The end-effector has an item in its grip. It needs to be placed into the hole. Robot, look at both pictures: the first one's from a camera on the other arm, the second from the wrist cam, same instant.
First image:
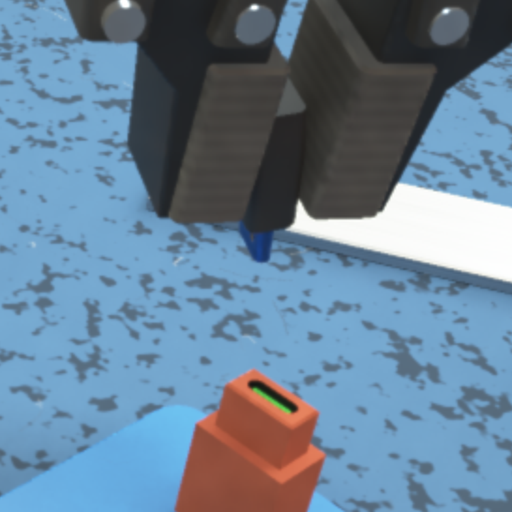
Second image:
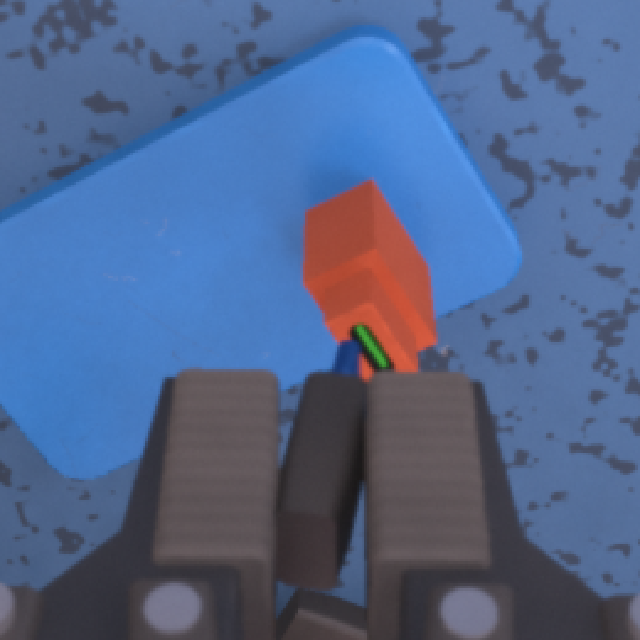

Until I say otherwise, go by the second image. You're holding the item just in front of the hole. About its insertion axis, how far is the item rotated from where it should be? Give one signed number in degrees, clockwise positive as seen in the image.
+31°
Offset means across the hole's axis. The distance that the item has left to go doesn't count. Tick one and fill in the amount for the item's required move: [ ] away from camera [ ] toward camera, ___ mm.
Away from camera, 11 mm
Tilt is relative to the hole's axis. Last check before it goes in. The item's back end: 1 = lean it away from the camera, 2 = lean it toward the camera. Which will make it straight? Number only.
2
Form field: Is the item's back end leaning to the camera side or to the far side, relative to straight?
The back end leans 6° to the far side.
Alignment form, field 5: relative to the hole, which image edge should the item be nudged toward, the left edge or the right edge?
Right edge
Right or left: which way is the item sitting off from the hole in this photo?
left
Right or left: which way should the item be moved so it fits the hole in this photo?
right
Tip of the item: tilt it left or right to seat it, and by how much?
Left by 10°
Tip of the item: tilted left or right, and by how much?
Right by 10°
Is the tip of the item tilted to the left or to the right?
The tip is tilted to the right.
